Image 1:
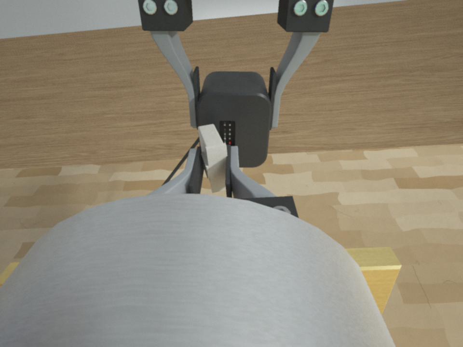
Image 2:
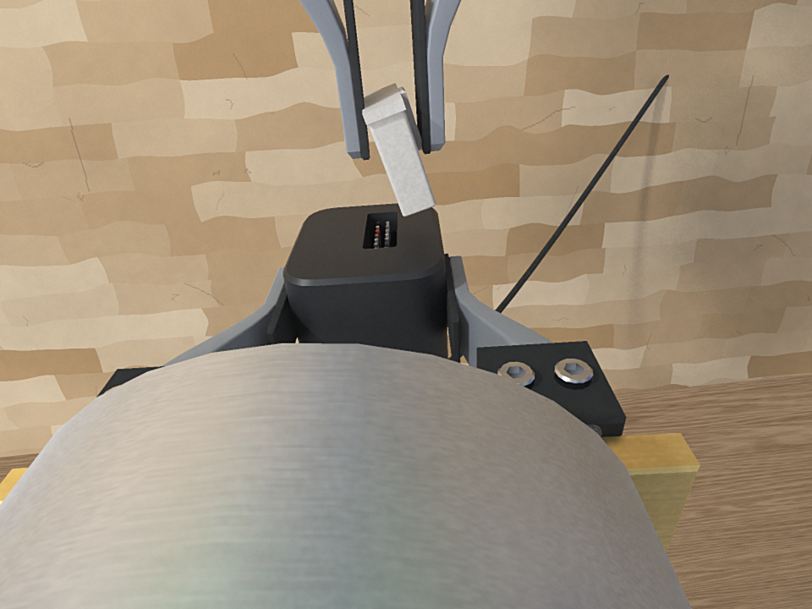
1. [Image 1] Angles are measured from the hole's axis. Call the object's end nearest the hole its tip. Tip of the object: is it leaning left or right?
Left.

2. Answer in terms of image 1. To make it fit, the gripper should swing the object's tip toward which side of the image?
Right

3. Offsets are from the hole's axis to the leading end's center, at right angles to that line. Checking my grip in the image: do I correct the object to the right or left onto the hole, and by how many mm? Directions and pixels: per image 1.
Right, 9.0 mm

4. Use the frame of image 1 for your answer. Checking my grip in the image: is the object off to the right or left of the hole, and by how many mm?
Left, 9.0 mm

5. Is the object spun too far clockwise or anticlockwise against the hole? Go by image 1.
anticlockwise

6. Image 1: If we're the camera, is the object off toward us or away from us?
toward us
